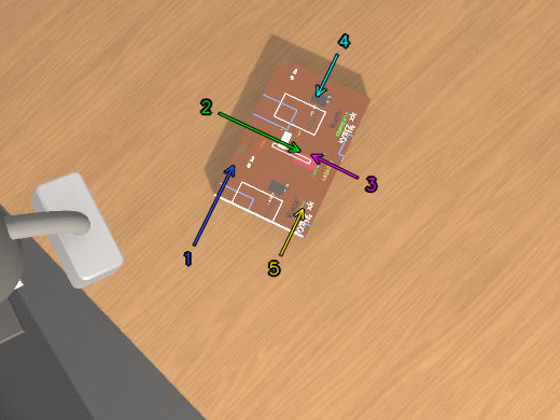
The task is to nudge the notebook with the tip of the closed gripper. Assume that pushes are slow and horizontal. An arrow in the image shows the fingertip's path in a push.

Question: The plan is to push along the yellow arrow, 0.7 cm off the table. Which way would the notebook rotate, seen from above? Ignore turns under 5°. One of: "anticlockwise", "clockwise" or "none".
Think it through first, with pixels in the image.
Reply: The push goes from [280, 255] to [302, 209].
In the image, it goes mostly up.
The center of mass is at [293, 147].
The push's line passes right of the center of mass.
Pushing up, right of the center of mass, turns it counterclockwise.
Answer: anticlockwise
